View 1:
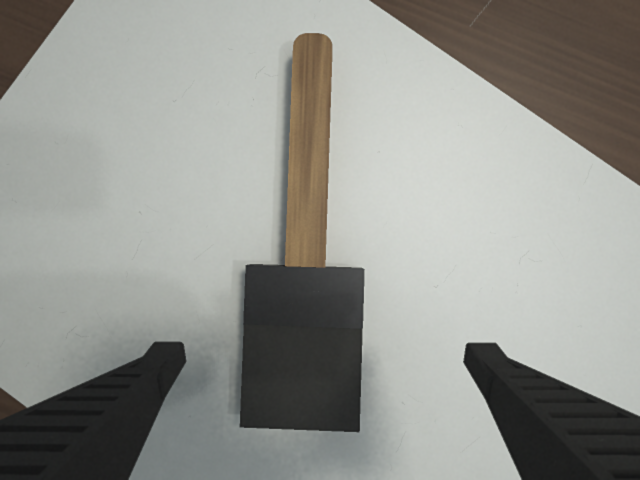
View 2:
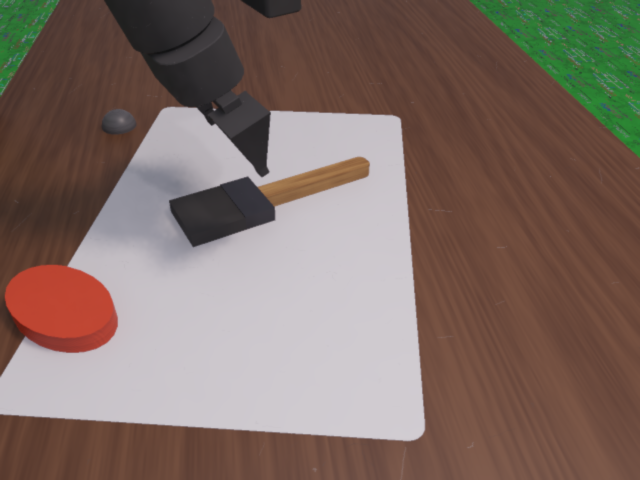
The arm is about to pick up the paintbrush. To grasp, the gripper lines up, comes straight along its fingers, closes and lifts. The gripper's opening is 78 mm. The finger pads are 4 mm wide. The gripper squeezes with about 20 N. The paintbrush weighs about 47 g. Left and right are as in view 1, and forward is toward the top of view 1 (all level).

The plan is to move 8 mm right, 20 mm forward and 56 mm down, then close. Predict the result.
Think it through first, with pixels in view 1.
Open fingertips: (255, 270) and (430, 270)
Their height above the table: 11 mm
Way in: a finger hits the paintbrush at (245, 280).
Answer: A finger hits the paintbrush on the way in.
